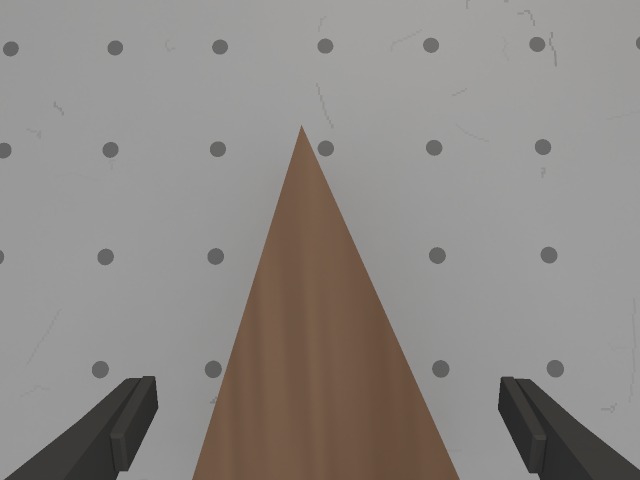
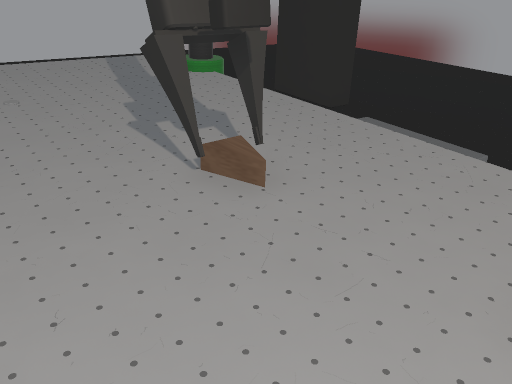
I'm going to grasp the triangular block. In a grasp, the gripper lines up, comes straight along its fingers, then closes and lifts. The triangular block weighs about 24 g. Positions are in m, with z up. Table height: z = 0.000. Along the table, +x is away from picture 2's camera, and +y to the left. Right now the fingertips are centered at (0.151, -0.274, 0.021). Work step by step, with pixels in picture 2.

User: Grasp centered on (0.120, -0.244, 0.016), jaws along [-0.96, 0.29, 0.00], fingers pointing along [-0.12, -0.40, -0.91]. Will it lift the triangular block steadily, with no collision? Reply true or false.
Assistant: Open fingertips: (181, 180) and (209, 155)
Their height above the table: 0.016 m
Way in: a finger hits the triangular block at (202, 144).
Answer: false
